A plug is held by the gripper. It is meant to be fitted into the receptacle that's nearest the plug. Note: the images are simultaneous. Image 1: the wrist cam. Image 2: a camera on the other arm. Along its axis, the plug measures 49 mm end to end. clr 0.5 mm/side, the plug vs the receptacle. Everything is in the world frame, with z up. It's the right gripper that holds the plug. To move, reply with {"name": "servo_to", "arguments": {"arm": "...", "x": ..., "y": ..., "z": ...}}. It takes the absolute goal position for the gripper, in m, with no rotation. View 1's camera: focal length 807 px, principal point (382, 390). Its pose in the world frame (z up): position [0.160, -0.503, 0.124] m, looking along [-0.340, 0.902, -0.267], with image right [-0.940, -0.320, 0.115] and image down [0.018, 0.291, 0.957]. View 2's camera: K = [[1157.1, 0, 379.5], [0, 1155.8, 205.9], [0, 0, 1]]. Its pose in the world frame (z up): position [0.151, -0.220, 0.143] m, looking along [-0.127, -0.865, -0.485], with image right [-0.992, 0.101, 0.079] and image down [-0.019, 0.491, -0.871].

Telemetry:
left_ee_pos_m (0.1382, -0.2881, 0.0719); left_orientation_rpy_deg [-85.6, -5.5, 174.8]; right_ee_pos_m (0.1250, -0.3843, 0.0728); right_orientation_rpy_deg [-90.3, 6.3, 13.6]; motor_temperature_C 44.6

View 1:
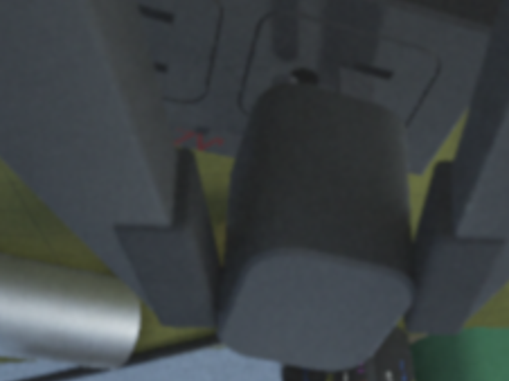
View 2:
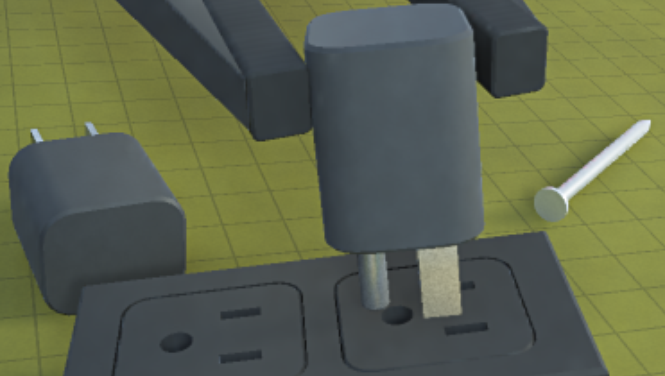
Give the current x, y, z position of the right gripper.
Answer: (0.1250, -0.3843, 0.0728)
